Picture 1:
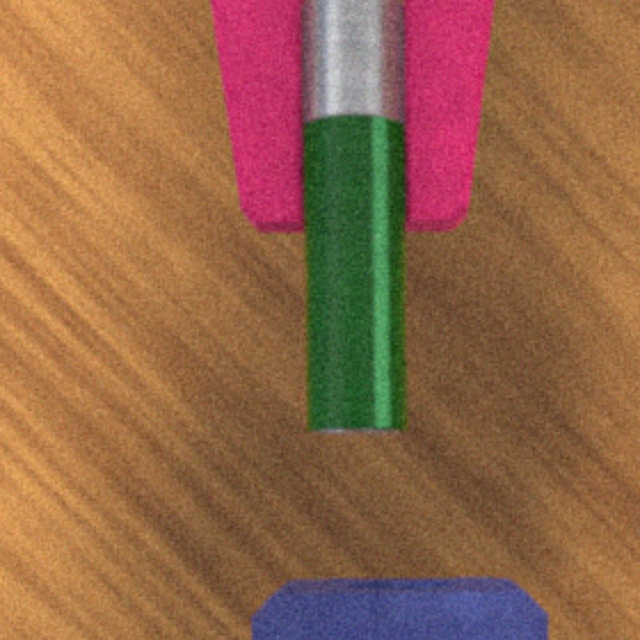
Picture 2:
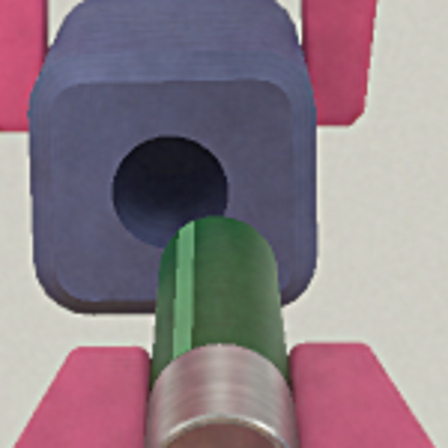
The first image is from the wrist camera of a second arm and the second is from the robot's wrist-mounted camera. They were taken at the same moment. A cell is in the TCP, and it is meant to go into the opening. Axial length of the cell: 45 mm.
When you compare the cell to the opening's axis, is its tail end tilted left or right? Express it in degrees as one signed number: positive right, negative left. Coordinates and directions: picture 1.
0
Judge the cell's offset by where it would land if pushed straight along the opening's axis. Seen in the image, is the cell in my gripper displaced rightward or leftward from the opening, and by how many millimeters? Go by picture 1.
Leftward, 4.4 mm
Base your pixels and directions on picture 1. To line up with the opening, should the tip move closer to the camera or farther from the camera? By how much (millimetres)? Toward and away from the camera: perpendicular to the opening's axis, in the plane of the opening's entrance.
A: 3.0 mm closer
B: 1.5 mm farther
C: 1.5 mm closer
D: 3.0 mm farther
A
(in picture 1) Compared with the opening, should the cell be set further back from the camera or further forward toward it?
Further forward
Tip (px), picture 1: [357, 433]
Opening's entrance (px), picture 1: [402, 584]
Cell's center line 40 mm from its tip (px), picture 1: [353, 44]
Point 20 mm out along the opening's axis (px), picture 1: [400, 386]
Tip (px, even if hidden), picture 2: [217, 271]
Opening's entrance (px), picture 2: [170, 192]
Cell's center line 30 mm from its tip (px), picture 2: [220, 406]
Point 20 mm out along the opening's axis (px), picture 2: [165, 257]
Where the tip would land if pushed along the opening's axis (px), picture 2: [216, 220]
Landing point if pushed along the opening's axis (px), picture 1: [358, 583]
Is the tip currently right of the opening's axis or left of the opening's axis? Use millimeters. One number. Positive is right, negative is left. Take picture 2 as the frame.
4.6
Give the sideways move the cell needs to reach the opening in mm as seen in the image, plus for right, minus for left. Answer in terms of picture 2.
-4.6 mm
